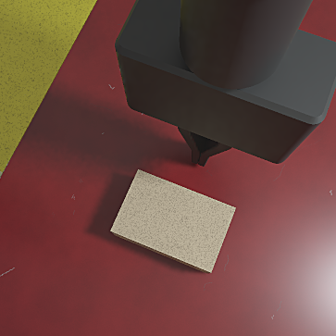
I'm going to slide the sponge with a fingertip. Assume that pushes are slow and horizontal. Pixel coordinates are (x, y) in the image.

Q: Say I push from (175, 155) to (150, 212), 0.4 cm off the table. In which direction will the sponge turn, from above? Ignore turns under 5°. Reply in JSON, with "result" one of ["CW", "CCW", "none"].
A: {"result": "CCW"}
